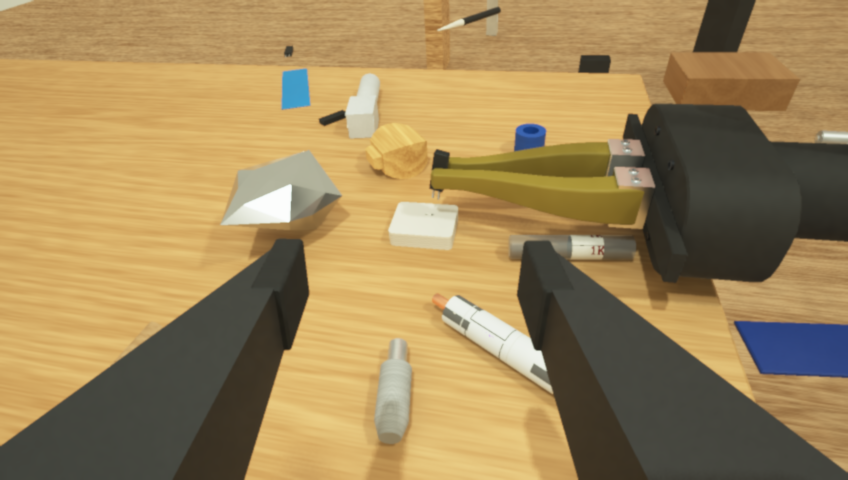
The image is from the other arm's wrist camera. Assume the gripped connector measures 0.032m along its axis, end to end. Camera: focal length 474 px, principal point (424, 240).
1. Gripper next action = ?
Tilt the gripped connector's tail end 8.5° left and 3.1° farther from the camera, pivoting on its tip. Turn it 9.9° counterclockwise, as seen from its tail end. Move the gripped connector 4 mm left and 2 mm closer to the camera. Then push it straight in.
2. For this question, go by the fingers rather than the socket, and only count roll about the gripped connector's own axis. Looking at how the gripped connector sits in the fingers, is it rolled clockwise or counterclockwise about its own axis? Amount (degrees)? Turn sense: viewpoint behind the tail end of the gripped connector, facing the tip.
Hard to tell from this view: somewhere between 34.0° clockwise and 14.0° counterclockwise. I'd look again from closer, or from another side.
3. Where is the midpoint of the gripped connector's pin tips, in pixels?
(435, 198)
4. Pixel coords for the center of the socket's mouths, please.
(429, 214)
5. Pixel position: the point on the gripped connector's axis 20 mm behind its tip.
(439, 170)
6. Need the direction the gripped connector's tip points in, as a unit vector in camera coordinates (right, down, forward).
[-0.10, 0.73, 0.68]
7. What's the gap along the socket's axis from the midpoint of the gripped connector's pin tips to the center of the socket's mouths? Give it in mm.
10 mm
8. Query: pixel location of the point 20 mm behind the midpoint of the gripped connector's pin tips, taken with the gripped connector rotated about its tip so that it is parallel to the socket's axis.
(434, 169)
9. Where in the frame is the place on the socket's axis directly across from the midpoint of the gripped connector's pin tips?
(428, 201)
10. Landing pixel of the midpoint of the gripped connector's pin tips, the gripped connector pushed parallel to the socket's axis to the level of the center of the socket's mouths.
(436, 211)
